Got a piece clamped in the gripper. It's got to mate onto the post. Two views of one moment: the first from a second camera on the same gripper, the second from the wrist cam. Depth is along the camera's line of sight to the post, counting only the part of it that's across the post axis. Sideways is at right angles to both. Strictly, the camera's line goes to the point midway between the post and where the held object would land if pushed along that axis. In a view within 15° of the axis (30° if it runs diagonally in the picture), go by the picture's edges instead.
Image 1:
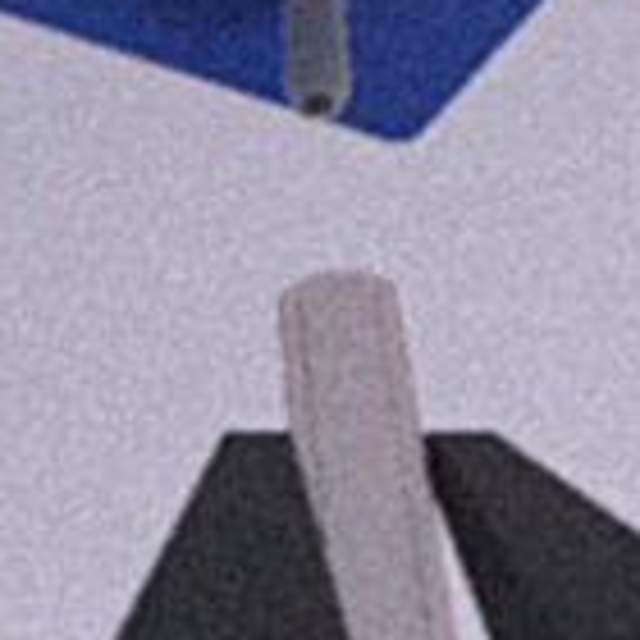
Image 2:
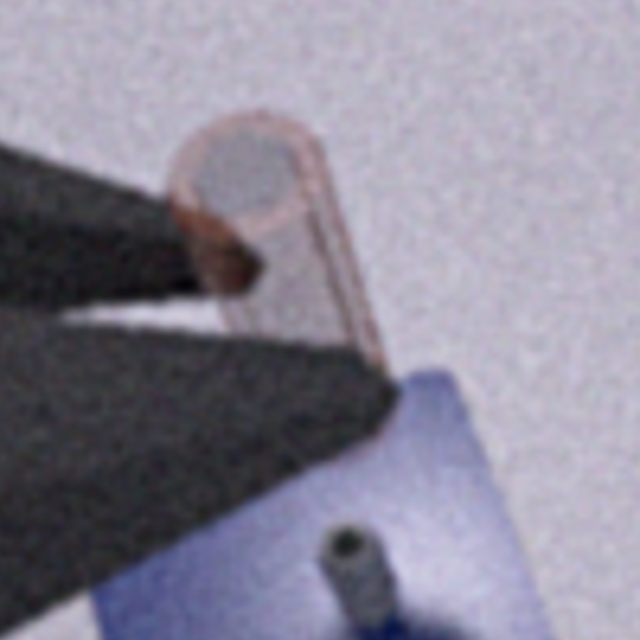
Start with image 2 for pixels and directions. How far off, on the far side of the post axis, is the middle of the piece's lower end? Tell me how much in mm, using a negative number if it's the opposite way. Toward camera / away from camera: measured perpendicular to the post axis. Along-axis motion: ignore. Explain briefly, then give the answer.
Image 2: leading end at (336, 412), post at (345, 542)
Image 1: leading end at (337, 300), post at (317, 103)
Let g be the gap along the axis, d the offset away from image 2's camera, and s the offset to the right in image 2
s ≈ 4.2 mm
In image 2 it looks 11.8 mm out along the axis: 0.38 g + 0.93 d - 0.03 s = 11.8
In image 1 it looks 20.7 mm out along the axis: 0.74 g + 0.3 d + 0.6 s = 20.7
Solving: g = 23.2 mm, d = 3.3 mm
So: 3.3
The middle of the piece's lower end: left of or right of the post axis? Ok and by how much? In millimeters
4.2 mm right
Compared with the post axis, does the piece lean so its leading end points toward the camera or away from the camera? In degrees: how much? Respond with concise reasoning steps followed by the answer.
Leading end at (336, 412)
30 mm back along its center line: (269, 235)
If it were straight, that would be at (276, 259)
The difference has a component of 25.3 px away from the camera
At about 10.4 px/mm, that's 25.3 / 10.4 = 2.4 mm
Its tail end leans asin(2.4 / 30) = 5° that way, so its leading end points toward the camera
So: 5° toward
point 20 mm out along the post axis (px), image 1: (324, 245)
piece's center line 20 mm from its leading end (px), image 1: (361, 484)
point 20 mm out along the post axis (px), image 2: (313, 471)
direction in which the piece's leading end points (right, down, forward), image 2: [0.14, 0.53, 0.84]
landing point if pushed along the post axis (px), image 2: (370, 501)
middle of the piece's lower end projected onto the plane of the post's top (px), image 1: (328, 132)
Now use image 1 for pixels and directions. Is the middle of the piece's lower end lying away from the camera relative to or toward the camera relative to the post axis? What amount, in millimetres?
5.2 mm away
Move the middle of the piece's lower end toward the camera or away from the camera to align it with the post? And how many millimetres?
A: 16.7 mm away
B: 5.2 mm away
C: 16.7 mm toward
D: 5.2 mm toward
D
